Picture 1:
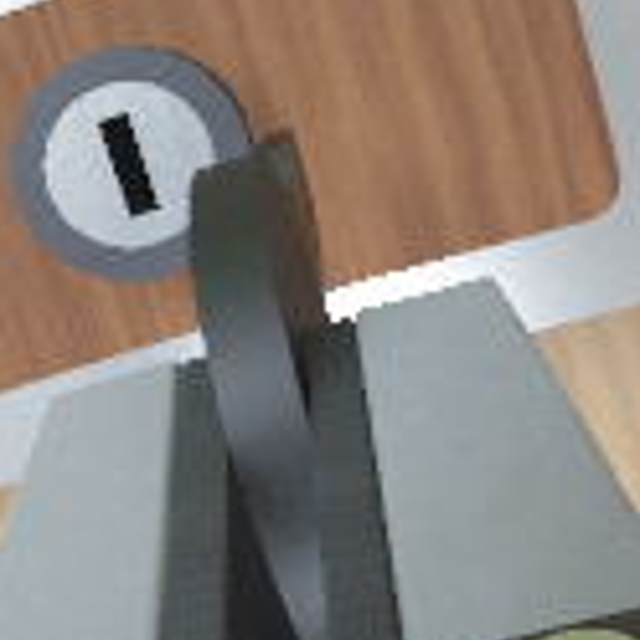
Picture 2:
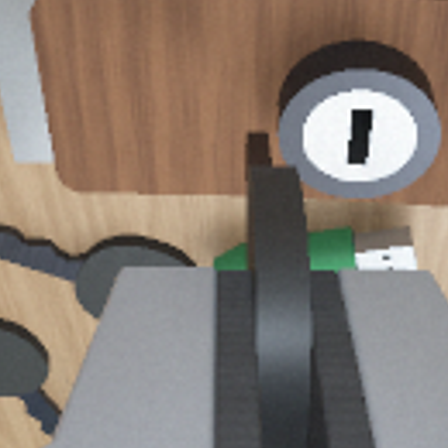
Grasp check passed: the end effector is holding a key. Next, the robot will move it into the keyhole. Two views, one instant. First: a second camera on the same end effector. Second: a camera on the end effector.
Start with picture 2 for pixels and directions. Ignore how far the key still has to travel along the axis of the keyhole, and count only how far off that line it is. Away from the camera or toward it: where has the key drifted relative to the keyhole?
Toward it
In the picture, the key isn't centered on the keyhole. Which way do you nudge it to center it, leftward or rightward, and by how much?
Rightward, 13.0 mm
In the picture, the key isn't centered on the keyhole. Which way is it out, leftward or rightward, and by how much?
Leftward, 13.0 mm
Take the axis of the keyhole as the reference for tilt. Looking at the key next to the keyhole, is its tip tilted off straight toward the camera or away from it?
Its tip is tilted off away from the camera.
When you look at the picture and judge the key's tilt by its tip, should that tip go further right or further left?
The tip should go further right.
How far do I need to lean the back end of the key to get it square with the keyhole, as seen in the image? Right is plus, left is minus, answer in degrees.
-4°
